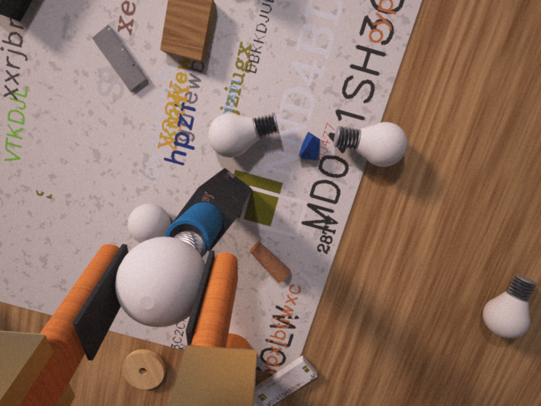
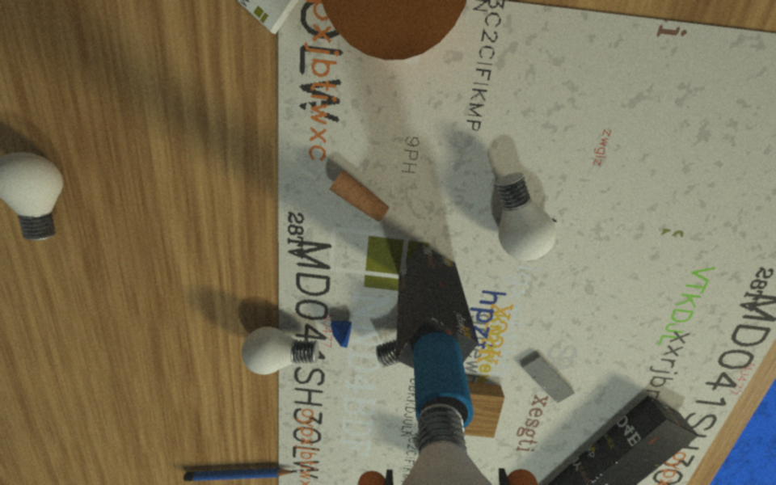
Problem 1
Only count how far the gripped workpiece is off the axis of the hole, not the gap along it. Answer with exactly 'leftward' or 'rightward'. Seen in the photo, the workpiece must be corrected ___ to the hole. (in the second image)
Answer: rightward
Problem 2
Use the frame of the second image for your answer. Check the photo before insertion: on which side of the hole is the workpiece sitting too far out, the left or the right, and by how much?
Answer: The left, 2 mm
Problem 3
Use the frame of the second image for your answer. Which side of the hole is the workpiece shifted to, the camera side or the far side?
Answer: The camera side, 1 mm.
